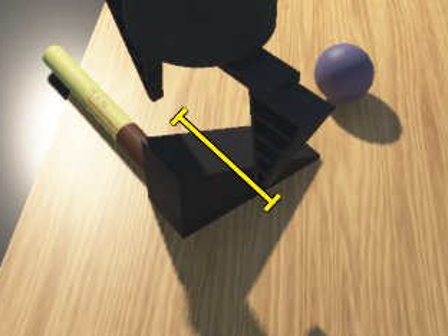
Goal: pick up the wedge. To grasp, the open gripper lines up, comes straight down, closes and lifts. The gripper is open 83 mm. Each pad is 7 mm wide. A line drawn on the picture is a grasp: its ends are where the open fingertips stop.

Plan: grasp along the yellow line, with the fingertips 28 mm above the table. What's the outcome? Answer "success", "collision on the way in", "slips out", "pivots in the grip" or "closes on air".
success
